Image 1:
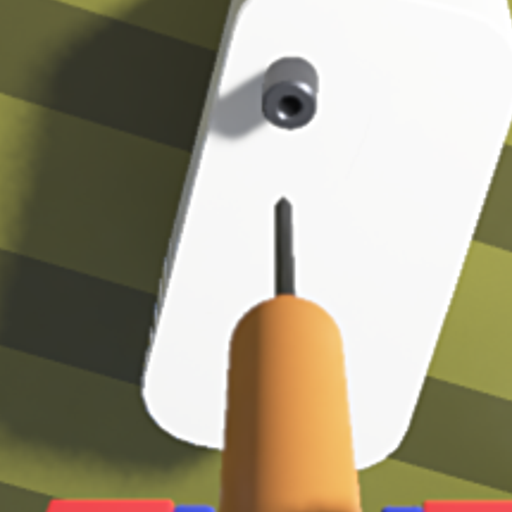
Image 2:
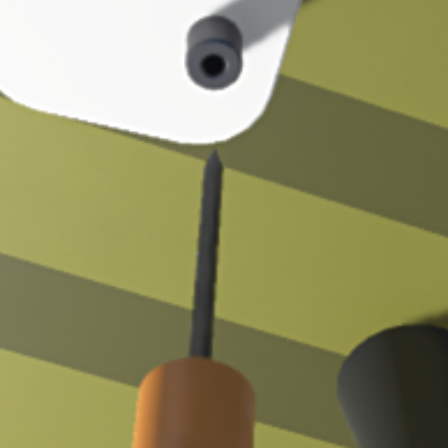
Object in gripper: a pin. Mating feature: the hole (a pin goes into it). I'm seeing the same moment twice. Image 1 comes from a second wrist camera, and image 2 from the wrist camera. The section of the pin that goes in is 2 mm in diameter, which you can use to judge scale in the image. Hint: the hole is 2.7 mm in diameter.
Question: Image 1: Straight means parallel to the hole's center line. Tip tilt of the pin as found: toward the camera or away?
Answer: As found, the tip is tilted 10° away from the camera.

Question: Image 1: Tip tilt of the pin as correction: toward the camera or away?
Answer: As correction, the tip should be tilted 10° toward the camera.

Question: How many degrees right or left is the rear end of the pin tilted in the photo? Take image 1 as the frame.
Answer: 2° right.

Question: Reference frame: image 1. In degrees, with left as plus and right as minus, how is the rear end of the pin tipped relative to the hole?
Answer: -2°

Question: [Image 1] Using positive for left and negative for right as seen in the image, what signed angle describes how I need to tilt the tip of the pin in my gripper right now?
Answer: -2°
